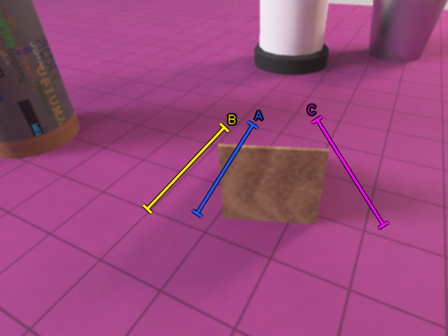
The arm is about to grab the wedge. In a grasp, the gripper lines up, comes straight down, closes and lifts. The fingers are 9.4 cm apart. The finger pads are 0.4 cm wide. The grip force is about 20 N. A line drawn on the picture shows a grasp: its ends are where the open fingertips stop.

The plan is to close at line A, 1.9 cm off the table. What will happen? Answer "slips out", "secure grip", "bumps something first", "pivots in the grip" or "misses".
slips out
